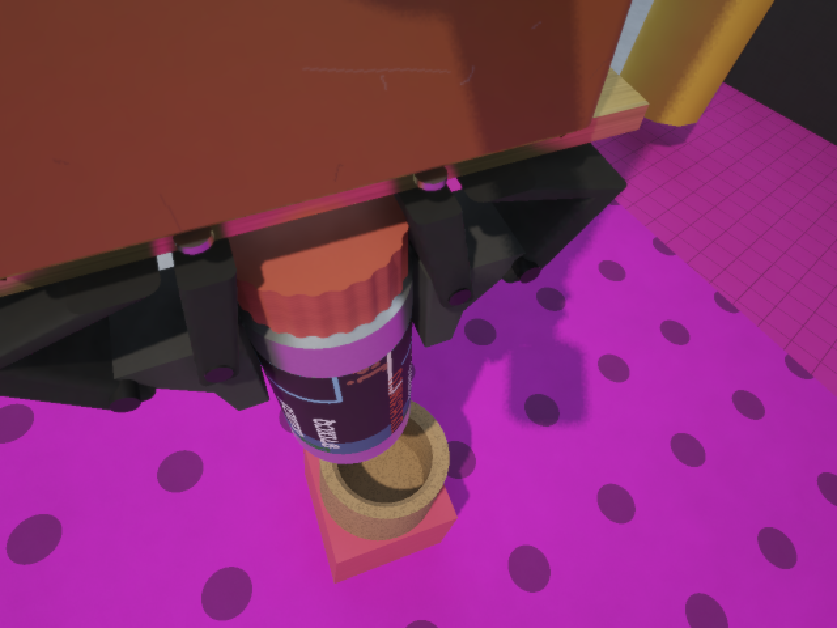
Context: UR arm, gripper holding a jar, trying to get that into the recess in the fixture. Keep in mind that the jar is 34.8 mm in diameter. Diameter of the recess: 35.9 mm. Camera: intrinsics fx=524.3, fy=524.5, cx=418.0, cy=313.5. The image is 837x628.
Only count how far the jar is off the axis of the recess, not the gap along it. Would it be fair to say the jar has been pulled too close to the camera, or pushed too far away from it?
pulled
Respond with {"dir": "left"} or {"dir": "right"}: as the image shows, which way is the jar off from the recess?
{"dir": "left"}
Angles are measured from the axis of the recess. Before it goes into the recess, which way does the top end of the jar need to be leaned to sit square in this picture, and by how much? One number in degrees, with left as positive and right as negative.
-7°
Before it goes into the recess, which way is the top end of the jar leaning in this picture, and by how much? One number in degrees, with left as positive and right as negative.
7°
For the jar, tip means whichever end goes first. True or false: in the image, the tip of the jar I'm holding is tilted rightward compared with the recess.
True
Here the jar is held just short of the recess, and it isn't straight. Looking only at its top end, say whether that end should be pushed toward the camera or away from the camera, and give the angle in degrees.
Away from the camera, 4°
